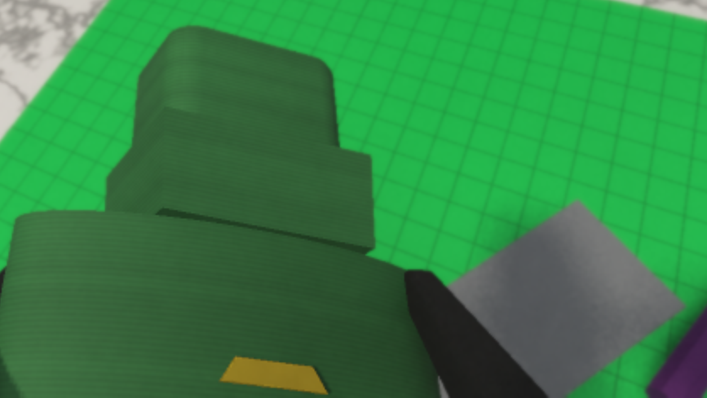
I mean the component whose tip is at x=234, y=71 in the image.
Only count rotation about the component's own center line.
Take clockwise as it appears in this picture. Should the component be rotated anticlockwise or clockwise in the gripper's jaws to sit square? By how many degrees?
anticlockwise, 24.4°
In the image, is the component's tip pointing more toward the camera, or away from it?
away
